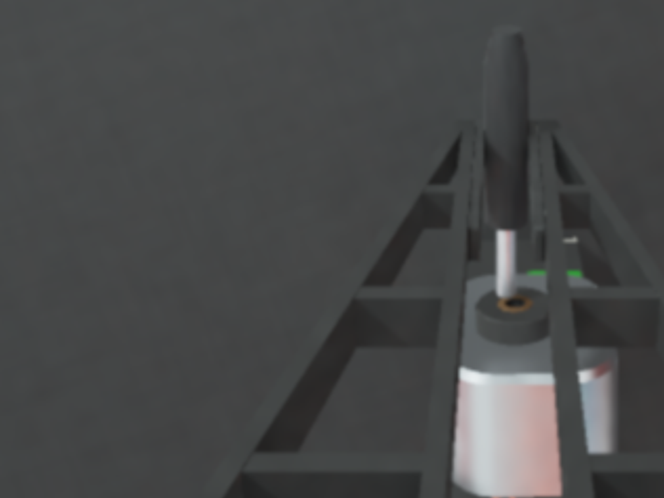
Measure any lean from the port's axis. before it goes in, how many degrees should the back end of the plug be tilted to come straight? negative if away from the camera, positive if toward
-10°
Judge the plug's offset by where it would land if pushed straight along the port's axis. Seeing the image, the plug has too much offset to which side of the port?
The left
